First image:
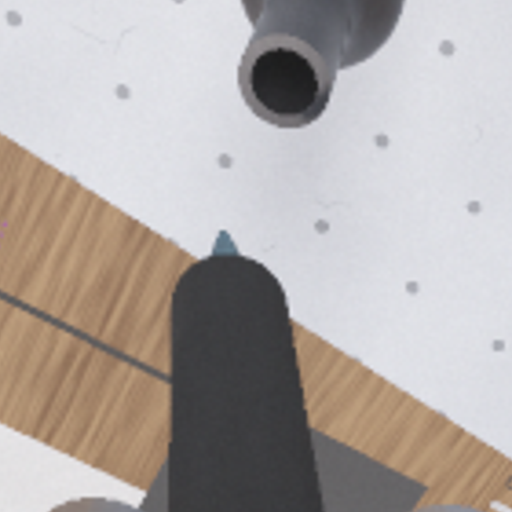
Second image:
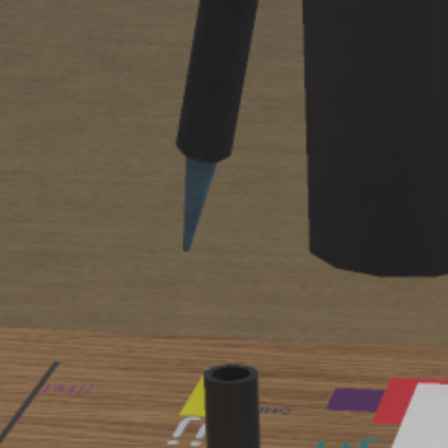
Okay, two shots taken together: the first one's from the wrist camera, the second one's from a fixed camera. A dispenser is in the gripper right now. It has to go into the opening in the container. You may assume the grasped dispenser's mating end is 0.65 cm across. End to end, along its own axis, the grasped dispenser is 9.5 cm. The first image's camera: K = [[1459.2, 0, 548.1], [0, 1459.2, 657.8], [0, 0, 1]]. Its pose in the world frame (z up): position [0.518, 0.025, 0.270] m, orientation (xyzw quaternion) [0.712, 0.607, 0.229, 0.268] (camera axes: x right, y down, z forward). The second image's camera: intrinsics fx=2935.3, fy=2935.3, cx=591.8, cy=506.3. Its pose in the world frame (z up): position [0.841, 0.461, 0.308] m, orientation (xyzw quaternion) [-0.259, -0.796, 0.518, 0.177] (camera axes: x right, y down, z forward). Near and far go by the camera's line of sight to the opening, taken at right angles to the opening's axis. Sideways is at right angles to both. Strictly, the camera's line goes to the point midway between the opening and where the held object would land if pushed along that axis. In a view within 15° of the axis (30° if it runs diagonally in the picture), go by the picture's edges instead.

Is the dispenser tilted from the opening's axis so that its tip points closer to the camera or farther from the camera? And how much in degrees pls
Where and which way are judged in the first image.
Farther, 12°

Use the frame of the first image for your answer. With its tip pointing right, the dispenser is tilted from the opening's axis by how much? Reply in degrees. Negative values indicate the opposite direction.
-7

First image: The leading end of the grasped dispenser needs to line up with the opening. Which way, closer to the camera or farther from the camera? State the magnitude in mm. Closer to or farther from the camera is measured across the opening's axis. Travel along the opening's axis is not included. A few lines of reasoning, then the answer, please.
The first image: tip at (223, 236), opening at (284, 82)
The second image: tip at (186, 250), opening at (230, 373)
Let g be the gap along the axis, d the offset away from the first image's camera, and s the offset to the right in the first image
s ≈ -0.3 mm
In the first image it looks 16.7 mm out along the axis: 0.37 g + 0.93 d = 16.7
In the second image it looks 24.2 mm out along the axis: 0.93 g + 0.04 d - 0.35 s = 24.2
Solving: g = 25.6 mm, d = 7.8 mm
=> Closer, 7.8 mm
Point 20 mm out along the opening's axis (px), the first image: (258, 151)
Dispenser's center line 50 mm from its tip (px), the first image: (240, 436)
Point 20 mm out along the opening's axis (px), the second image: (227, 277)
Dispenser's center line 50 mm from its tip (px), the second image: (226, 12)
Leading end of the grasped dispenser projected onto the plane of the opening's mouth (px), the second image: (191, 372)
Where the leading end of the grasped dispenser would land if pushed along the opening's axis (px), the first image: (259, 140)

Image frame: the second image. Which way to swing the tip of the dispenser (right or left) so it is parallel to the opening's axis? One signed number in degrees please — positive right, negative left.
11
